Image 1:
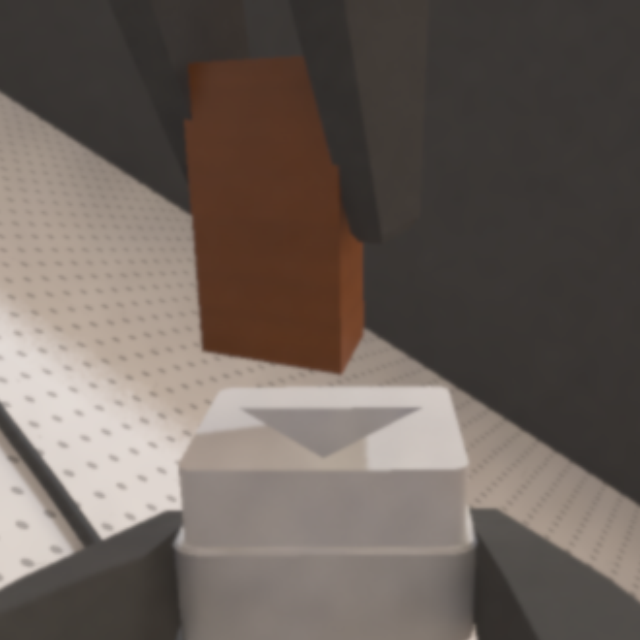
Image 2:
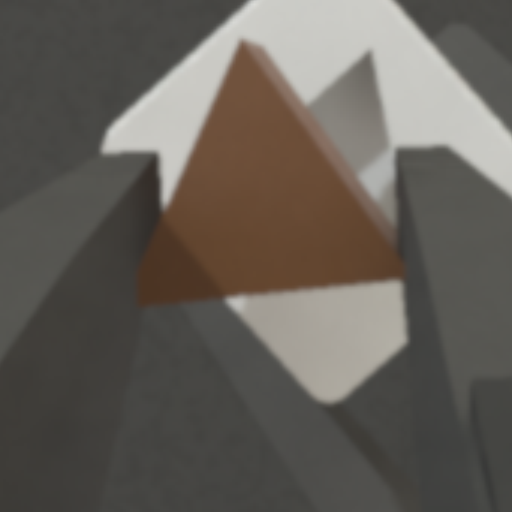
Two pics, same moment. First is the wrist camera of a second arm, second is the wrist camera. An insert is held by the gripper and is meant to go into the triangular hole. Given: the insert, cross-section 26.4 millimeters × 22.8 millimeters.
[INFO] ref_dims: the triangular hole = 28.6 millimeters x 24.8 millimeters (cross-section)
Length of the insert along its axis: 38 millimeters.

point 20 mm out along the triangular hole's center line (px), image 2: [326, 191]
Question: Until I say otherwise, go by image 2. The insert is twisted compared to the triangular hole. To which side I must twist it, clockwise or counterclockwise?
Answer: Clockwise
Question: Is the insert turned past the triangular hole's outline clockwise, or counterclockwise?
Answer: counterclockwise
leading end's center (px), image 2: [277, 179]
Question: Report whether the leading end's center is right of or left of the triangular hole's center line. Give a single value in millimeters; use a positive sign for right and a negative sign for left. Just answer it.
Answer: -6
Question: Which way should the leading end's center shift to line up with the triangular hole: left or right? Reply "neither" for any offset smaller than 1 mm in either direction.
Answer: right
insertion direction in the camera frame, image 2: [0.00, -0.09, 1.00]
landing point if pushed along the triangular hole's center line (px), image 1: [304, 415]
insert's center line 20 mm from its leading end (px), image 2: [268, 193]
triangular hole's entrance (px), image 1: [328, 423]
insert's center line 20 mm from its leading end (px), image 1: [297, 209]
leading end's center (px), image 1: [302, 353]
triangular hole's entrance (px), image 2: [327, 178]
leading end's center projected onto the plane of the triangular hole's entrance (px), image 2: [280, 174]
